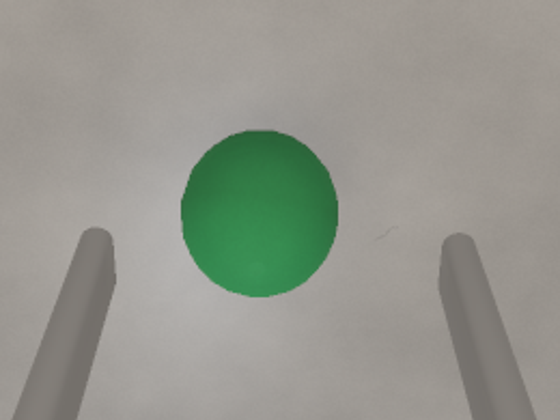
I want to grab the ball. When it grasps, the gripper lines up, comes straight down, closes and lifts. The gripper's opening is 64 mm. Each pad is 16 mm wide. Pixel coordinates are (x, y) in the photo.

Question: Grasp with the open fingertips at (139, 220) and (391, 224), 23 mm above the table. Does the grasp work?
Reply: Yes.
